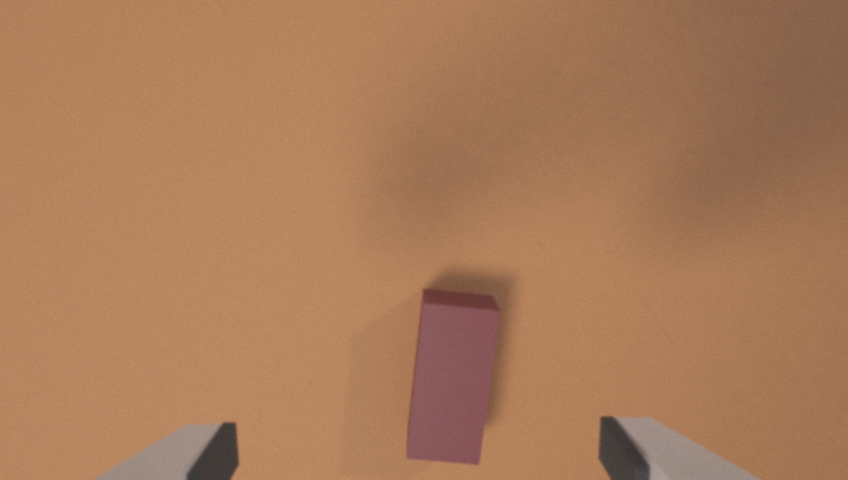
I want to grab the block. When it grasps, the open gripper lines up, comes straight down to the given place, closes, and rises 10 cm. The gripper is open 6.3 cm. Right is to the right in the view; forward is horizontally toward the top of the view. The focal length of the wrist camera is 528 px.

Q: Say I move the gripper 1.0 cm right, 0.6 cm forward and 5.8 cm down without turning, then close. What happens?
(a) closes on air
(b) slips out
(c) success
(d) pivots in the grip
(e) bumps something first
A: c
